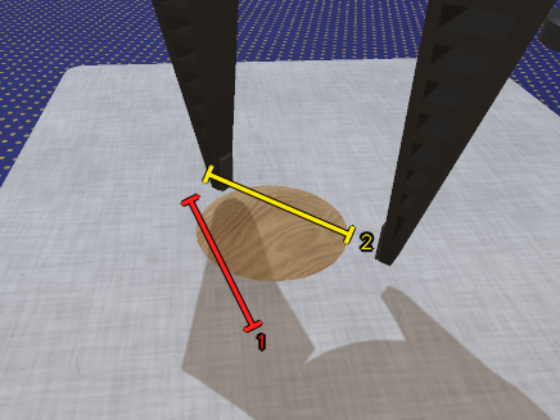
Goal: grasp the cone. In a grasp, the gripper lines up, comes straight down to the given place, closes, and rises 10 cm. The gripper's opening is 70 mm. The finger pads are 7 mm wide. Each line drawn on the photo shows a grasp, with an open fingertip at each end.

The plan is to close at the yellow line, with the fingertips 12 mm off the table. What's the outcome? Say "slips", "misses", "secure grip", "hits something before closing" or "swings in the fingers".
slips
